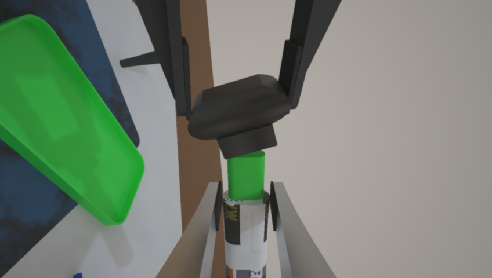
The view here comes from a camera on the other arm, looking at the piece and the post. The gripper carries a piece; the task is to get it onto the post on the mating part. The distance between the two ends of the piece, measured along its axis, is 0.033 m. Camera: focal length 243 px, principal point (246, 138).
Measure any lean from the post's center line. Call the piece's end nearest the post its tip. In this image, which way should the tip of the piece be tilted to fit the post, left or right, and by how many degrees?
Left, 15 degrees
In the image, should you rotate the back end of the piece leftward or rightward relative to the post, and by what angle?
Rightward, 15°
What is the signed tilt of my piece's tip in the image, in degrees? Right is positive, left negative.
15°
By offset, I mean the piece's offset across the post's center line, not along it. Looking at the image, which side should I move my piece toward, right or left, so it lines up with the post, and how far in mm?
Left, 2 mm
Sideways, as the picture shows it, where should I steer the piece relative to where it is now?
Further left
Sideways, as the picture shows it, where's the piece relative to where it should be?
Too far right
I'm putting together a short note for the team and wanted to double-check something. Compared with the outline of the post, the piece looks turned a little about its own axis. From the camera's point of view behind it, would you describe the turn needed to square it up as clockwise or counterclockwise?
Clockwise
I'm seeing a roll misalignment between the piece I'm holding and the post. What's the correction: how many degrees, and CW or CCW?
4° CW
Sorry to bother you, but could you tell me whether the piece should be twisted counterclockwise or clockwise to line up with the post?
Clockwise
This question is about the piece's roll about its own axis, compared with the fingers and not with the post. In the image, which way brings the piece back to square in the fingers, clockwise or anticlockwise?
anticlockwise
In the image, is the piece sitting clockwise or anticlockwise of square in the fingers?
clockwise
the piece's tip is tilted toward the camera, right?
no
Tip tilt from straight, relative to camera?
8° away from the camera.
